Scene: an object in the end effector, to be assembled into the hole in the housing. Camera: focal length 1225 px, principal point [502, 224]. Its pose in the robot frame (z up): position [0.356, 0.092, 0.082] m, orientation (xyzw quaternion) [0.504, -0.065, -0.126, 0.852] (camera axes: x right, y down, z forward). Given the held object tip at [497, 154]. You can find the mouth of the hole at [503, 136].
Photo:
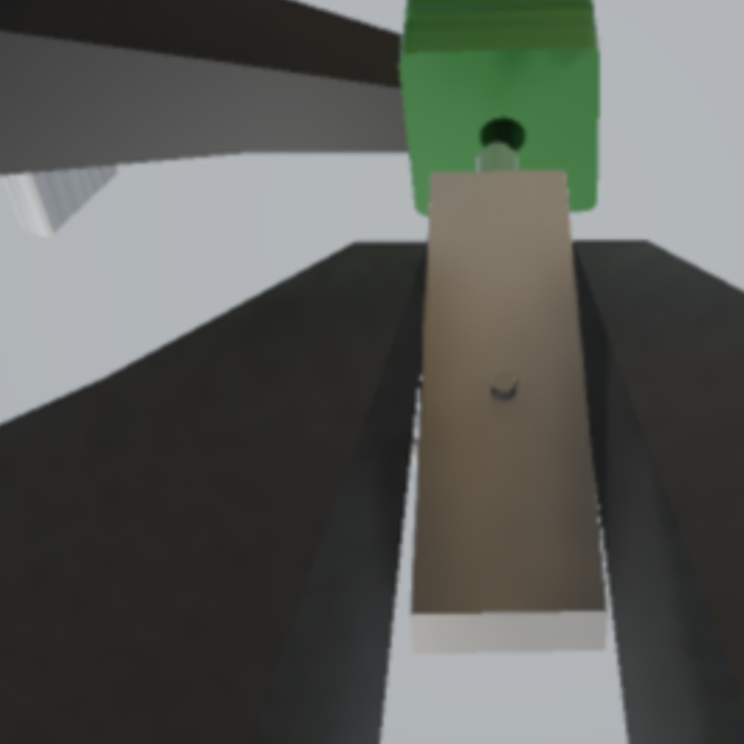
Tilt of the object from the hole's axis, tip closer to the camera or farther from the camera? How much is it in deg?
3° farther
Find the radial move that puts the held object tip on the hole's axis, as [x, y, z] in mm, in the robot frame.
[0.4, -0.4, 1.3]
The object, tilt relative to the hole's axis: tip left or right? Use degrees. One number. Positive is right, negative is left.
-1
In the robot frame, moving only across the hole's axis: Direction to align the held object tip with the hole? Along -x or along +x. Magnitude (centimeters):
0.0 cm
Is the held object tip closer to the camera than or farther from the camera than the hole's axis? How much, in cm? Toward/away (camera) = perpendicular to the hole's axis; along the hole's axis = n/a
0.1 cm closer
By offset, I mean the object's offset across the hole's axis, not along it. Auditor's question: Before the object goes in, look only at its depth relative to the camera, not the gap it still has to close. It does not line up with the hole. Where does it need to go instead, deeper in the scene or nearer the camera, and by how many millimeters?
Deeper in the scene, 1 mm
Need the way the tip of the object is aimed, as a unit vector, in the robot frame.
[-0.29, -0.94, -0.17]
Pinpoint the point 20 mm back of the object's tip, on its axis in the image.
[501, 311]
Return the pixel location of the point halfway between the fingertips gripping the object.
[500, 265]
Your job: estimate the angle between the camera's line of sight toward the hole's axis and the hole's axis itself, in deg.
37
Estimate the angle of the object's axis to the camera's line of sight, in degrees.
35
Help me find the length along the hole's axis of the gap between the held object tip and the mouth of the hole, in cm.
0.4
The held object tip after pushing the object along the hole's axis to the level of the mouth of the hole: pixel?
[497, 125]
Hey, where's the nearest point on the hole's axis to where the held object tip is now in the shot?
[503, 166]
